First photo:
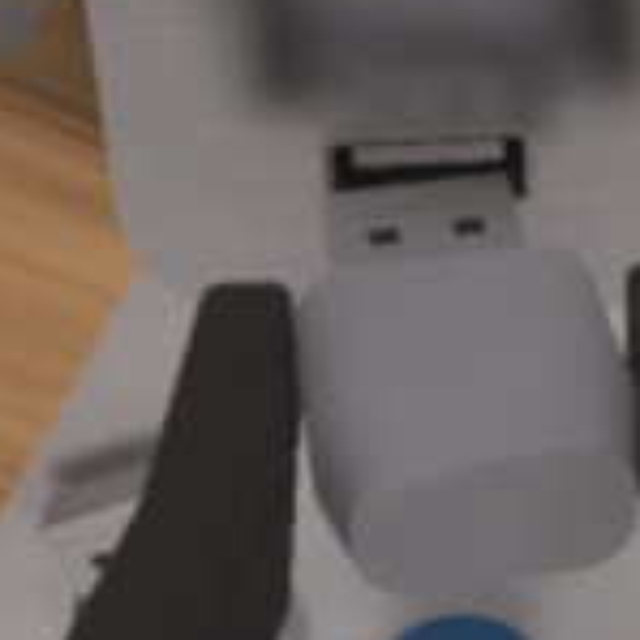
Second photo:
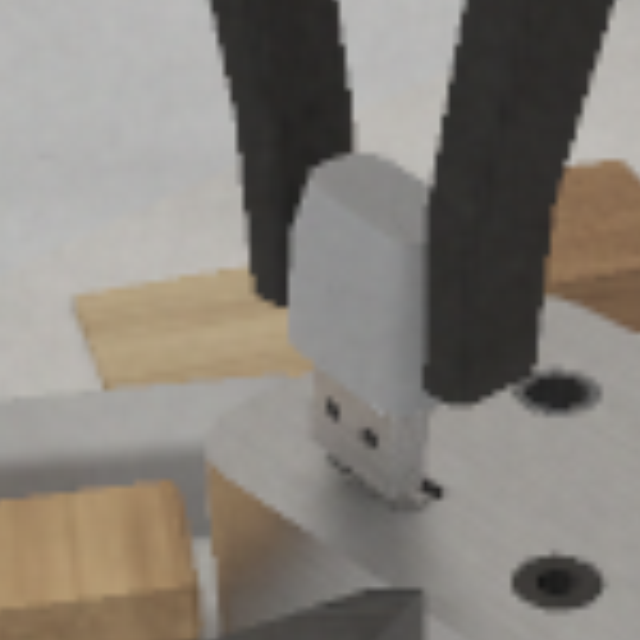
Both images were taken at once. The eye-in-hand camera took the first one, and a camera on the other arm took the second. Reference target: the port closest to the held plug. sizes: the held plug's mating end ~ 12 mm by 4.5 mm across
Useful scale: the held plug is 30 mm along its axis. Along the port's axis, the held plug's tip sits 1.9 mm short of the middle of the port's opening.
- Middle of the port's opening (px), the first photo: (429, 172)
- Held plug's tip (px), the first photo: (415, 211)
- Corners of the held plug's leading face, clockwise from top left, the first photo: (319, 193), (506, 170), (508, 228), (324, 251)
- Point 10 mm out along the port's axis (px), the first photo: (432, 261)
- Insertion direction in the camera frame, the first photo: [-0.03, -0.52, 0.85]
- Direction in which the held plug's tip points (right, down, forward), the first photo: [-0.16, -0.51, 0.84]
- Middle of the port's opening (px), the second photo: (386, 476)
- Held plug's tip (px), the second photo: (365, 462)
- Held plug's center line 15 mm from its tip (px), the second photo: (376, 335)
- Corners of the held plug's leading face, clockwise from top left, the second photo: (308, 439), (343, 422), (424, 485), (388, 503)
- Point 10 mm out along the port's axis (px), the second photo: (385, 387)
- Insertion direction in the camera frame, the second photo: [-0.05, 0.81, 0.59]
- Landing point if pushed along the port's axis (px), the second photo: (366, 478)
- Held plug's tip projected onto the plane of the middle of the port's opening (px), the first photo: (414, 194)
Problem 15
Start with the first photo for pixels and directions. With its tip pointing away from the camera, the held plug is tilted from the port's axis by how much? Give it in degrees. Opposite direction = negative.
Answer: 0
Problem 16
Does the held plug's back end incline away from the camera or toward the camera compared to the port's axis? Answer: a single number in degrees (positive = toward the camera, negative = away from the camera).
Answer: 0
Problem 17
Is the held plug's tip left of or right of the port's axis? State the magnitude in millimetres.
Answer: 1.0 mm left
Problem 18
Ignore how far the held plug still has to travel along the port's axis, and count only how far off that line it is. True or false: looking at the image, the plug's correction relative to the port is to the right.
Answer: True
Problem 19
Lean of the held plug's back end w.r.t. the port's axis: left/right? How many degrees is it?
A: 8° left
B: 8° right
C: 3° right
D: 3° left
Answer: B
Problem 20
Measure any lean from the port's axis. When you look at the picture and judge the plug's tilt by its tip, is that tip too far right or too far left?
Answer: The tip is too far left.
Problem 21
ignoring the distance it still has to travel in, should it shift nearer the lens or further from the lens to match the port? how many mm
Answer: nearer the lens, 1.7 mm
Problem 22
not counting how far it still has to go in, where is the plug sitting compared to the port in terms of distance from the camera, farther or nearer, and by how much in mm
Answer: farther, 1.7 mm
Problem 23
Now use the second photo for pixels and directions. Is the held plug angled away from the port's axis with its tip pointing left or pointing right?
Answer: Left
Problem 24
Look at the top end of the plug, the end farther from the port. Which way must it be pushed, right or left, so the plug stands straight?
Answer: Left
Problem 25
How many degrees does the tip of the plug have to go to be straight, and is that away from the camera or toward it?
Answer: 6°, toward the camera
